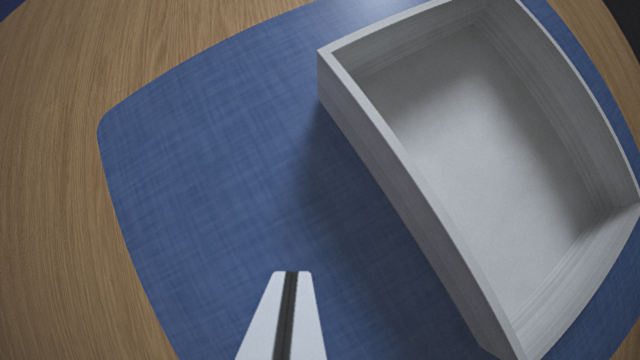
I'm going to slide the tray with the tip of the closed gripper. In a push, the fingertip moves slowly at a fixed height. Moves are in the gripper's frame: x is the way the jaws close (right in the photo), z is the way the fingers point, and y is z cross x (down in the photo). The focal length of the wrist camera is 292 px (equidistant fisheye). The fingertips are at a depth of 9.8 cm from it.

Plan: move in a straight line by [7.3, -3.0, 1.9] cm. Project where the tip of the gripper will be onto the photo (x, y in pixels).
[478, 174]

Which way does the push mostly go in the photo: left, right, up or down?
right

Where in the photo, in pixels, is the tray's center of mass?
[505, 154]

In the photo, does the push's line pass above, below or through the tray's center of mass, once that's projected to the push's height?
Through it

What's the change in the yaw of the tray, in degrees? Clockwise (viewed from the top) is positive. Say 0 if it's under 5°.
0

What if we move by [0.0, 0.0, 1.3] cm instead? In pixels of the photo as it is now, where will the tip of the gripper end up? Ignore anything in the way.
[295, 255]

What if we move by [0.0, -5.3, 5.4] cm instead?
[297, 103]

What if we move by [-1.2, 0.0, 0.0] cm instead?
[259, 275]

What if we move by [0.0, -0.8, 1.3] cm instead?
[294, 238]

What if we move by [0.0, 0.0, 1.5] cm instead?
[295, 251]
